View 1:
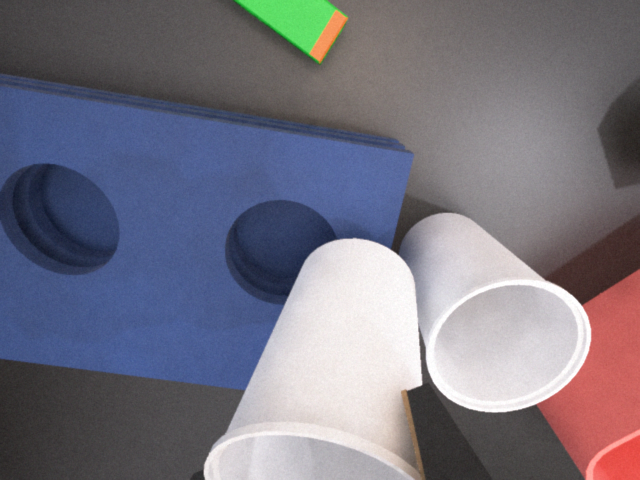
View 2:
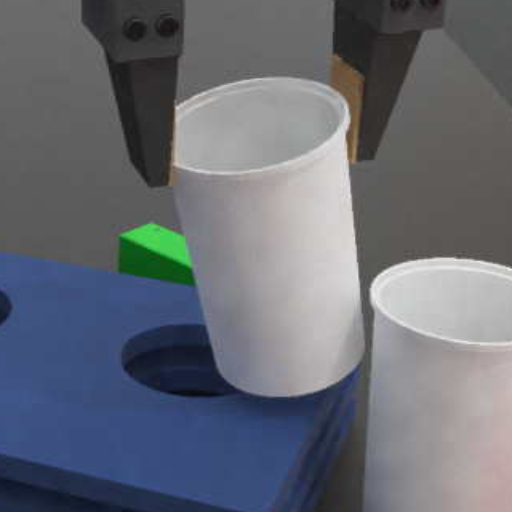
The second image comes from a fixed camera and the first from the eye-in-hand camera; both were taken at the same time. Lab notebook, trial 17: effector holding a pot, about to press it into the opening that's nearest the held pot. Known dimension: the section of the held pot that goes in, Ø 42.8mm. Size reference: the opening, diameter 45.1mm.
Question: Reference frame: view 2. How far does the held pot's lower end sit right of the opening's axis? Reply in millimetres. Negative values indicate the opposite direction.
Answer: +27.3
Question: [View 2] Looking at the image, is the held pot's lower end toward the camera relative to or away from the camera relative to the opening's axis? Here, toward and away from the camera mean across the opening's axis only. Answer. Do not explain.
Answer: Toward
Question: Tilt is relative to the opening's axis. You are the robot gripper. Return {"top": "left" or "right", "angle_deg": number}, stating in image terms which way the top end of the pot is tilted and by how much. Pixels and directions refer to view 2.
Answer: {"top": "left", "angle_deg": 11.5}
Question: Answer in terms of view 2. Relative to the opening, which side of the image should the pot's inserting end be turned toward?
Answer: Left
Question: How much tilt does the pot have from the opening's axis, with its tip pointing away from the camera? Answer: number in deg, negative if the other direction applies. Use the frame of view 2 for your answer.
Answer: +8.8
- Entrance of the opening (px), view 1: [282, 255]
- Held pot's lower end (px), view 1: [355, 287]
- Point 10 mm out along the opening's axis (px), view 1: [279, 266]
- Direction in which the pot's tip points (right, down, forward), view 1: [0.19, -0.52, 0.83]
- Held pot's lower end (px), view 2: [289, 349]
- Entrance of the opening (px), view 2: [194, 359]
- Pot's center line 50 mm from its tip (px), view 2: [263, 203]
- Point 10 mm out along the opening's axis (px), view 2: [196, 329]
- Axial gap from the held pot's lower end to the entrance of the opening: 11.4 mm
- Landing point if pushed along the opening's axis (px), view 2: [286, 383]
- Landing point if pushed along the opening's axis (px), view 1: [353, 273]
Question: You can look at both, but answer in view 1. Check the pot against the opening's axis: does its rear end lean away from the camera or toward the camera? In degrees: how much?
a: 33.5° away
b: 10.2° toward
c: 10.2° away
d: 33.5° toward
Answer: c
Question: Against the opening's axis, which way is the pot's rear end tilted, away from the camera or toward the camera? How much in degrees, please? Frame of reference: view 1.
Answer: Away, 10.2°
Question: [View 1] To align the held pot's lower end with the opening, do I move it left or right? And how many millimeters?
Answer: Left, 28.4 mm
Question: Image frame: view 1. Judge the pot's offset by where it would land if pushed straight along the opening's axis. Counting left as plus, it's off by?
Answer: -28.4 mm
